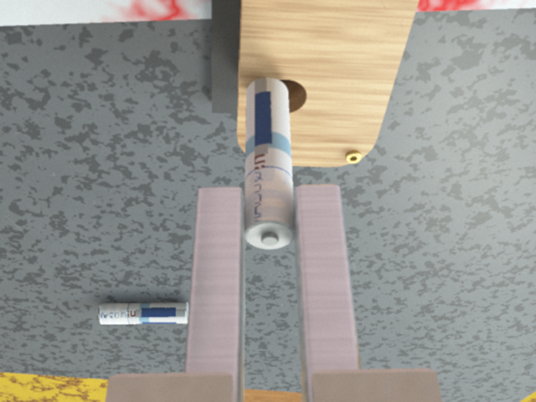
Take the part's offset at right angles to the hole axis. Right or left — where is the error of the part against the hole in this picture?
Left

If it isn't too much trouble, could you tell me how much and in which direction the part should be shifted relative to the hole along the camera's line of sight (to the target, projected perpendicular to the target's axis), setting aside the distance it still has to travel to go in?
3.6 mm away from the camera
